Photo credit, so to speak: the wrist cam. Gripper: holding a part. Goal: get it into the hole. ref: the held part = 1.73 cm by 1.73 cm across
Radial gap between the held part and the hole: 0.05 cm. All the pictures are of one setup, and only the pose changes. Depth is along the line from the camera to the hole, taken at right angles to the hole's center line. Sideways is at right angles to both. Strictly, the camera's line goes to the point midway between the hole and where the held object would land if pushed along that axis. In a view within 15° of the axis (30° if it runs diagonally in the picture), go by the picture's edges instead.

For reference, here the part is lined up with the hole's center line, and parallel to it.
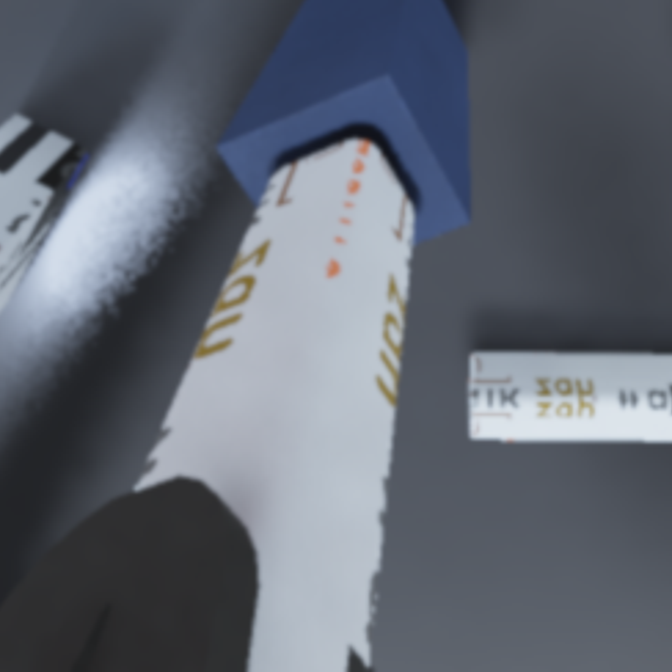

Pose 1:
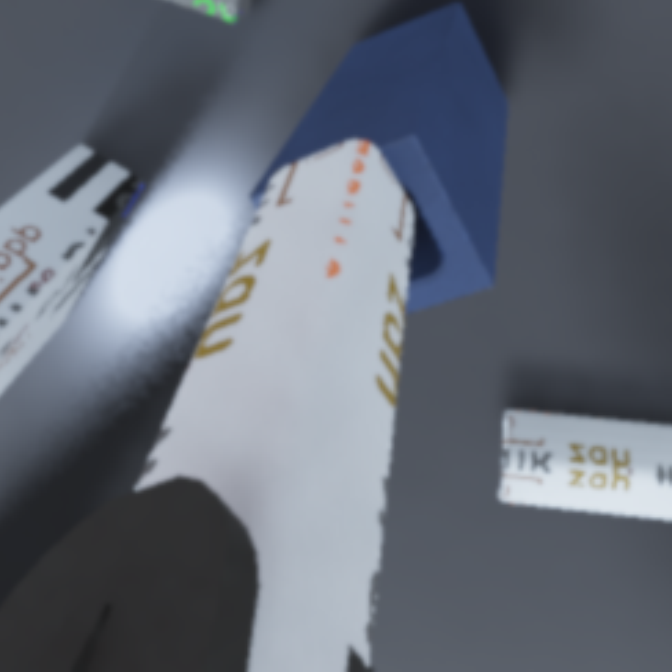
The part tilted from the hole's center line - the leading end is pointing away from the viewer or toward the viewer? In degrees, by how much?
toward, 1 deg
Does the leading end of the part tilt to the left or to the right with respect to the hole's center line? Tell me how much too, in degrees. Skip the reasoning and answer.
left, 6 deg
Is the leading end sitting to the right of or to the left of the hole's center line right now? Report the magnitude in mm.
left, 6 mm
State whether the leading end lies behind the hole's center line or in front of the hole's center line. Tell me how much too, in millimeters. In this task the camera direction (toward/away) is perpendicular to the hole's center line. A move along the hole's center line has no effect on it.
in front, 7 mm
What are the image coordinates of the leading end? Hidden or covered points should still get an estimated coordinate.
[343, 197]
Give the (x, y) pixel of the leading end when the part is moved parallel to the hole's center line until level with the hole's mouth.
[346, 192]

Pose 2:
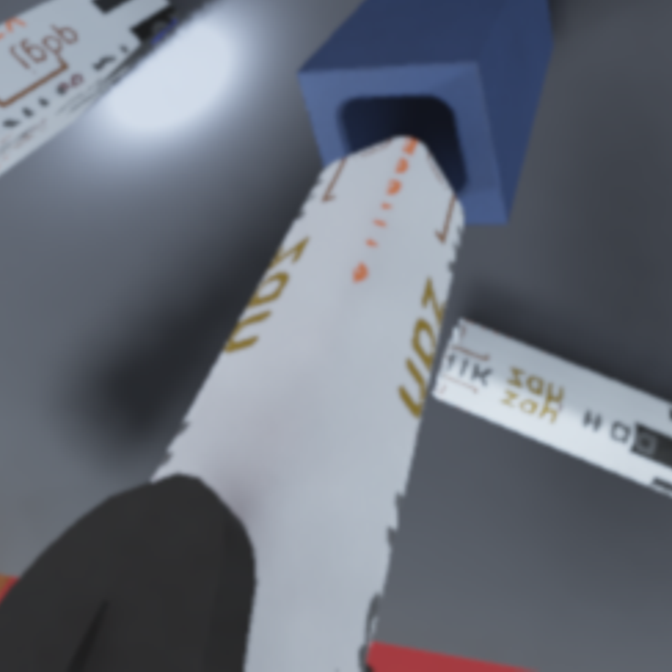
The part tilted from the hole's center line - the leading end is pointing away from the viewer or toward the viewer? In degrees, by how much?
away, 3 deg
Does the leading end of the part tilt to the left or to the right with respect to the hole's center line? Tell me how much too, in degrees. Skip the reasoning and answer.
left, 4 deg
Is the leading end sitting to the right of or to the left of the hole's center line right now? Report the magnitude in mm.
right, 2 mm
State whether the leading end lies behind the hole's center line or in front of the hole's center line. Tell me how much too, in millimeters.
behind, 3 mm
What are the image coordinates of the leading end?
[394, 194]
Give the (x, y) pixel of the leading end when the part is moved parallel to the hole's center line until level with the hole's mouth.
[407, 168]

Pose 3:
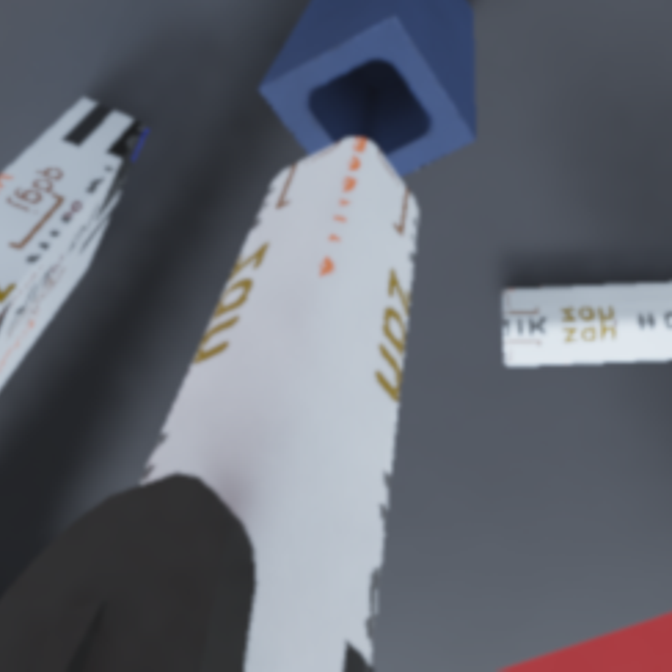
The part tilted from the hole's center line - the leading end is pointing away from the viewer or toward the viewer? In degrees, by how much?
0 deg
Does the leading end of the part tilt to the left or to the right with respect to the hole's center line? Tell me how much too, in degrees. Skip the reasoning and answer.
0 deg
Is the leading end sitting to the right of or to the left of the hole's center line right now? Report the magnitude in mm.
0 mm
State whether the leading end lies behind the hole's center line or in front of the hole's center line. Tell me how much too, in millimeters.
0 mm
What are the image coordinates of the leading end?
[347, 196]
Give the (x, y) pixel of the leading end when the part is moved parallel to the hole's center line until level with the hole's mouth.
[368, 114]

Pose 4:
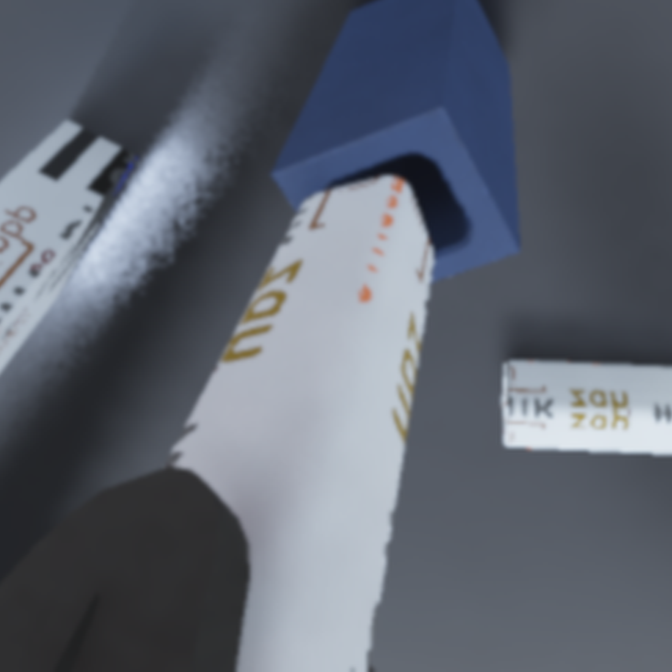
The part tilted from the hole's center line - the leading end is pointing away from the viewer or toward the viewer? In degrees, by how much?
away, 7 deg
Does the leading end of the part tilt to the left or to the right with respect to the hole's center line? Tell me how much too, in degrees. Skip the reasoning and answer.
right, 3 deg
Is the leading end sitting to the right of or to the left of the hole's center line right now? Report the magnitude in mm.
left, 4 mm
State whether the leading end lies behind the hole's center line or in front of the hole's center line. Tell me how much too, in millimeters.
behind, 3 mm
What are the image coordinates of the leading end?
[368, 233]
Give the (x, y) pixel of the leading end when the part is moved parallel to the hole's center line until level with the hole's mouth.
[370, 224]
